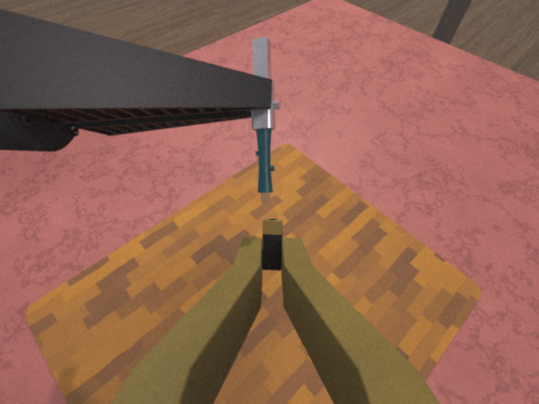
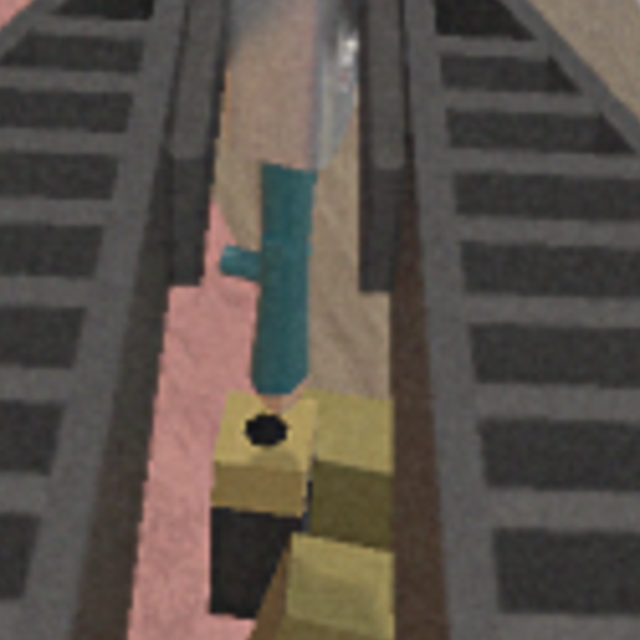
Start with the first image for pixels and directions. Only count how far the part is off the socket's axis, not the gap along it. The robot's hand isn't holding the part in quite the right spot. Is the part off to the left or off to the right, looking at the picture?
It's off to the left.

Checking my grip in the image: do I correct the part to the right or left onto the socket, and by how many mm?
Right, 3.8 mm

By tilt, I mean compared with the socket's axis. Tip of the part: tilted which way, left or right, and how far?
2° to the right

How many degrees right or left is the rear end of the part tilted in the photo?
2° left.

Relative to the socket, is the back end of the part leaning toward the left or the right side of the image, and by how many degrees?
Toward the left side, 2 degrees

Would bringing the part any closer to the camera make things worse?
Yes
